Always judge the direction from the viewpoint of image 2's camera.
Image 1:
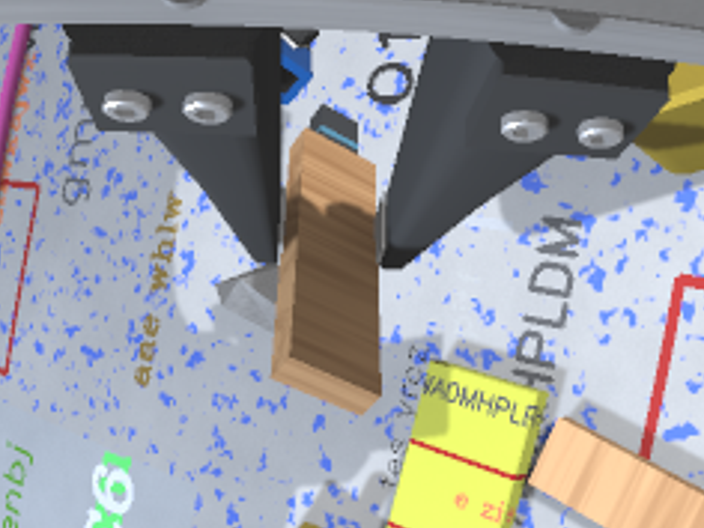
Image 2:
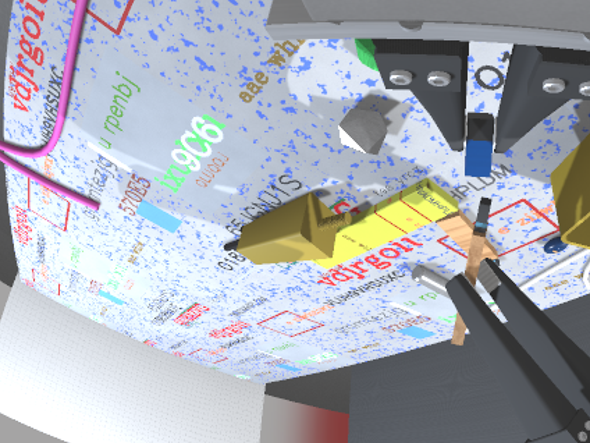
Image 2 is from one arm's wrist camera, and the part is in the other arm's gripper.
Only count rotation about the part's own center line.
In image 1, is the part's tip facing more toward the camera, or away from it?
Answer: away

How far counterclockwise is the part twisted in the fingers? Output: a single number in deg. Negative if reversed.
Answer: 29.0

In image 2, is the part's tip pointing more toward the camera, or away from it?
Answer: toward

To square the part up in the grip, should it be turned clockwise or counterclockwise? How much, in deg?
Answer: clockwise, 29.0°
